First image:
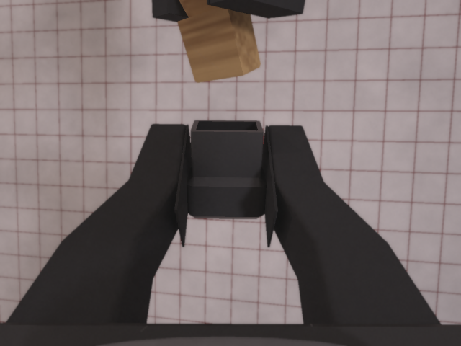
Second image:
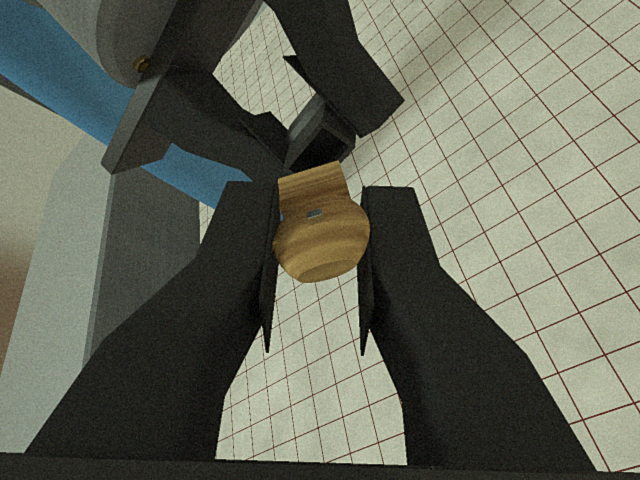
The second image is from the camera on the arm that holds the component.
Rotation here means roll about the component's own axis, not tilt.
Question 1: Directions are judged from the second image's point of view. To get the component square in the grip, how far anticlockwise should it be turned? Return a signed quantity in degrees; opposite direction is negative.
-18

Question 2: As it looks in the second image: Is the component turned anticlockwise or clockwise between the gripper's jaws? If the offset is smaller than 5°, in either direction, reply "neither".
anticlockwise
